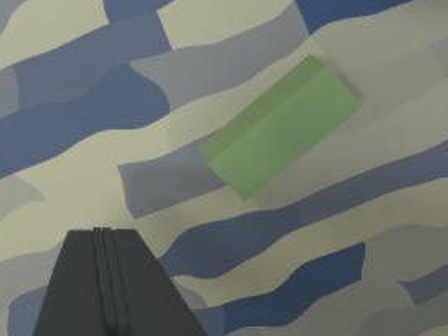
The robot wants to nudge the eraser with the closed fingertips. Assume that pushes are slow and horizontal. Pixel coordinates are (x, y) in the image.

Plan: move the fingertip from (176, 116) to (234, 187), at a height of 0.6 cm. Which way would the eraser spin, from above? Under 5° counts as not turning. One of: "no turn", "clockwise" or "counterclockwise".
counterclockwise
